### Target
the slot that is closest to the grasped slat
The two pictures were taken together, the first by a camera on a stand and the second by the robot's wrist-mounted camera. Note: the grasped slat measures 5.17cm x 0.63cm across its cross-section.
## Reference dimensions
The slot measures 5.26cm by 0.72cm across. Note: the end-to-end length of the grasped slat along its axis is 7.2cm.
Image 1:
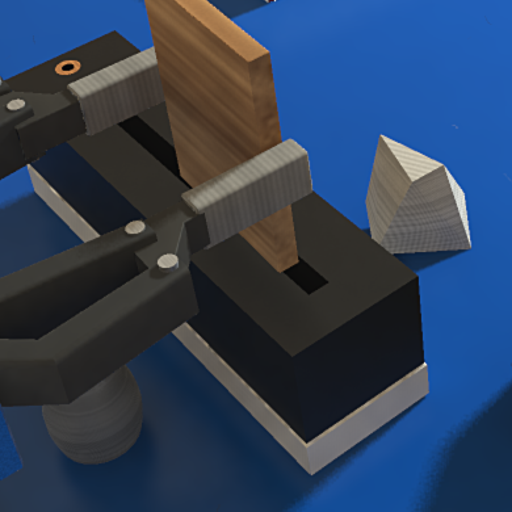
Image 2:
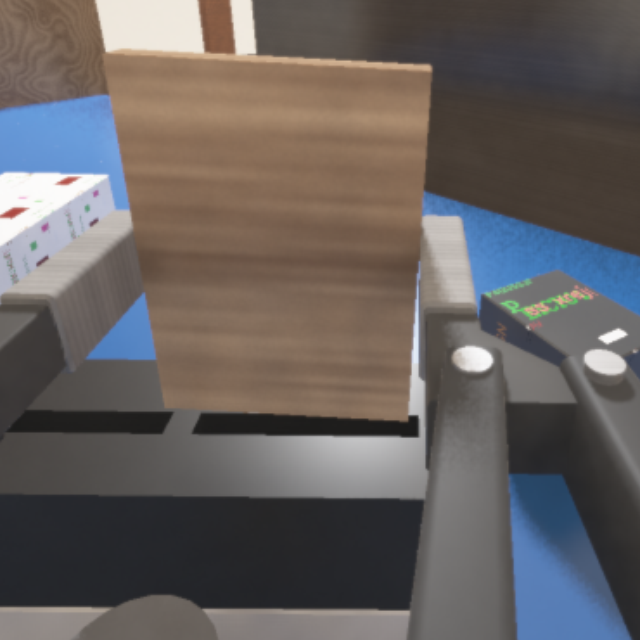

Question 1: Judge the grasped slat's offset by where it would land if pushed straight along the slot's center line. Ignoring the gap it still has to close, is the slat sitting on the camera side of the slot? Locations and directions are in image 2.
Yes

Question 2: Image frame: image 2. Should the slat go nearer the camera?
No

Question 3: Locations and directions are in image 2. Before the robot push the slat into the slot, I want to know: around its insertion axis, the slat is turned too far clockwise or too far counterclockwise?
Too far clockwise

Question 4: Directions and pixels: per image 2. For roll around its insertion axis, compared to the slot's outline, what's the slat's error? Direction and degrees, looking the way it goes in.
Clockwise 1.6°

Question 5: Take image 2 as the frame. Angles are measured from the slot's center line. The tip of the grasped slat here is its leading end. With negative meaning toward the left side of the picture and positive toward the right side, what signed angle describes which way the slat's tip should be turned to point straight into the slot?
+1.5°

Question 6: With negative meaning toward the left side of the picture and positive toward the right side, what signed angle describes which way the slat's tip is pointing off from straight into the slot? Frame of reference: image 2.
-1.5°

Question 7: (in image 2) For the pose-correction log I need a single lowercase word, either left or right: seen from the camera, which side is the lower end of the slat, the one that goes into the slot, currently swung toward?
left

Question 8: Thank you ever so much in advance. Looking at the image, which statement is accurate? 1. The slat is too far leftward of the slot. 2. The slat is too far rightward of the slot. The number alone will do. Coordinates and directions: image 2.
1

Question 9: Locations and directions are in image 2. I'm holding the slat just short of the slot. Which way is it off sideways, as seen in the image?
Left.
